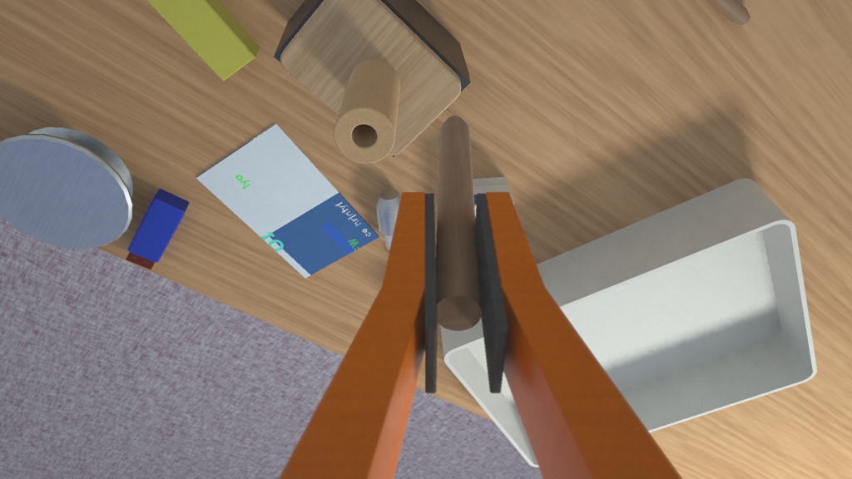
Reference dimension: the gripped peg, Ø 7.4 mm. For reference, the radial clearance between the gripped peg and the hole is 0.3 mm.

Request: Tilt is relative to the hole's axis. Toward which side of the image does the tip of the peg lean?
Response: Right

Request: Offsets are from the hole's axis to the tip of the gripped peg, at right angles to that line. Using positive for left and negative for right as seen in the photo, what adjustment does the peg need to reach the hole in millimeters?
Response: +25.1 mm

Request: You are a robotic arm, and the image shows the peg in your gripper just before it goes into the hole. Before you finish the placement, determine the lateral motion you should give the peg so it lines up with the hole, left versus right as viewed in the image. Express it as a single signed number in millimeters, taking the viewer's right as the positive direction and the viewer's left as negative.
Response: -25.1 mm

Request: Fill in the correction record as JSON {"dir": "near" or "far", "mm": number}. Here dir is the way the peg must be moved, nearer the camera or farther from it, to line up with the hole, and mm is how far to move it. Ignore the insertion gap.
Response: {"dir": "far", "mm": 18.6}

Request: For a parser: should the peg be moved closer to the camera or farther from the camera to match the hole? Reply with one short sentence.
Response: It should be moved farther from the camera.

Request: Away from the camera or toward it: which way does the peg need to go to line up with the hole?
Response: away
